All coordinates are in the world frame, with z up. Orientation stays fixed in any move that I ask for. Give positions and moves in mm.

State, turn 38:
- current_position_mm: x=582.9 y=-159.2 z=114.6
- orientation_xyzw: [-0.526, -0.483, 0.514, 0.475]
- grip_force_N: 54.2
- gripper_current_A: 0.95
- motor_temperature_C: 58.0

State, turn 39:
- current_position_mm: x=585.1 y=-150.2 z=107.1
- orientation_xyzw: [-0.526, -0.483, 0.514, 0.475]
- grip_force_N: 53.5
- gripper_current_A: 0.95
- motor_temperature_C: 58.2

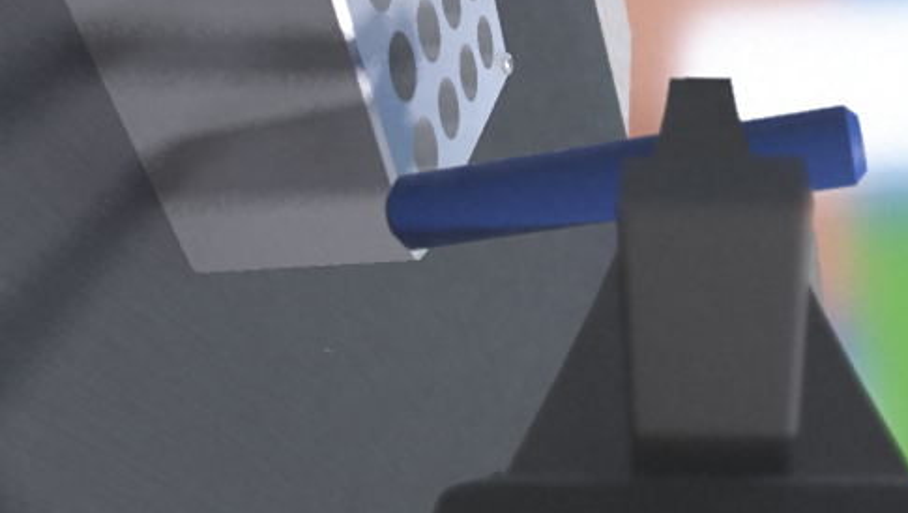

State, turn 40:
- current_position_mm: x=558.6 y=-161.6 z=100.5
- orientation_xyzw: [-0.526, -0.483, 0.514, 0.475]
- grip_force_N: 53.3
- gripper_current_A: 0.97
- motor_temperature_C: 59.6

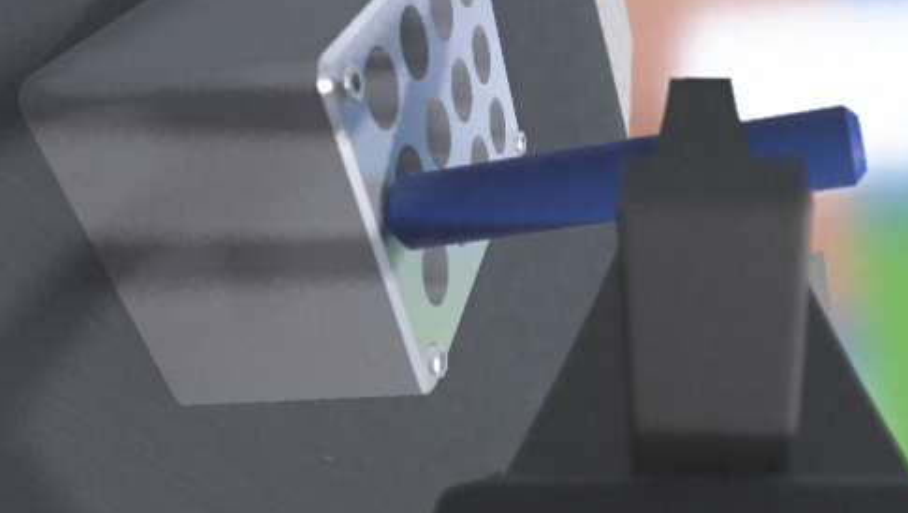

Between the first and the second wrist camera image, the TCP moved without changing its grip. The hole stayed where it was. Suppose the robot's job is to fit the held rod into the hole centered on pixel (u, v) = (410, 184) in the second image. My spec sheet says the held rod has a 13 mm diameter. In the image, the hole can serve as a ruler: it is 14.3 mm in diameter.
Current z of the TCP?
100.5

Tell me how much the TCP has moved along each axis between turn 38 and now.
x=-24.3 y=-2.4 z=-14.1
